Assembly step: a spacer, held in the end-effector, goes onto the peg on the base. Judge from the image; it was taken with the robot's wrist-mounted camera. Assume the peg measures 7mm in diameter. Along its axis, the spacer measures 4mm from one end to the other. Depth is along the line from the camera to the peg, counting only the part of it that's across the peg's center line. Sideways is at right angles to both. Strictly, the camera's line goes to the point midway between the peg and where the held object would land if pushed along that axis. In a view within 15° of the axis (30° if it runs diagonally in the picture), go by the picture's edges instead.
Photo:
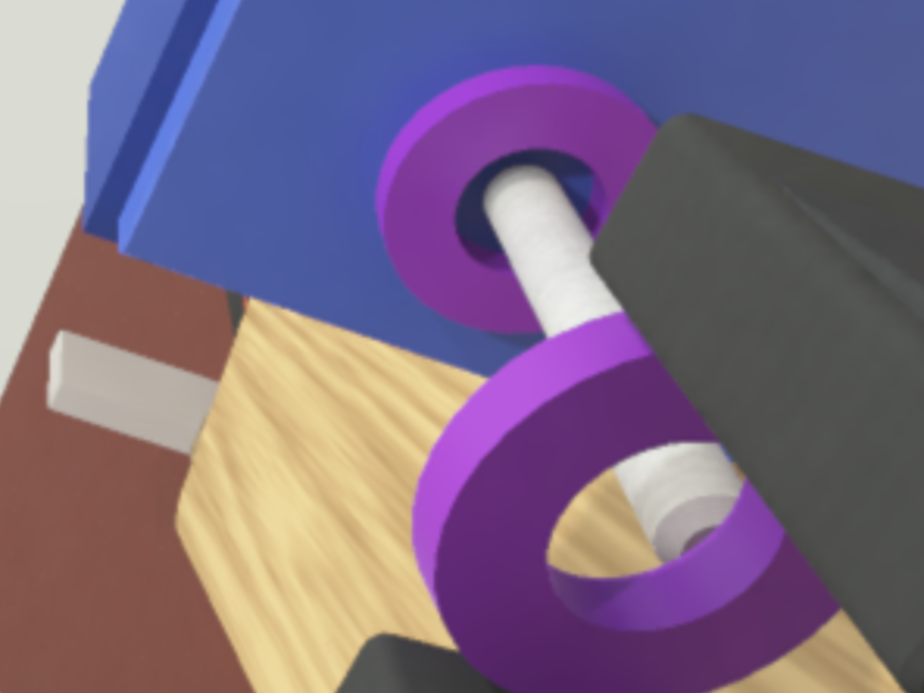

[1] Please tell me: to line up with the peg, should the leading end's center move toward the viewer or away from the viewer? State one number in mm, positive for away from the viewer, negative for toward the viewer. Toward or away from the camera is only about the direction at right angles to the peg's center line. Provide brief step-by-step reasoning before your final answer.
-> Leading end at (631, 489), peg at (717, 551)
Gap along the axis ≈ 3.9 mm
Pushed straight on, it lands at (609, 444)
Its miss has a component of 139.6 px toward the viewer
Scale that way ≈ 12.43 px/mm
Offset = 139.6 / 12.43 = 11.2 mm
Final answer: 11.2
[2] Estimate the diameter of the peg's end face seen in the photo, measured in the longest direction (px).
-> 74
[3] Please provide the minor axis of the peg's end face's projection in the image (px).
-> 52
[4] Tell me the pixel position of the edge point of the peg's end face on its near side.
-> (705, 528)
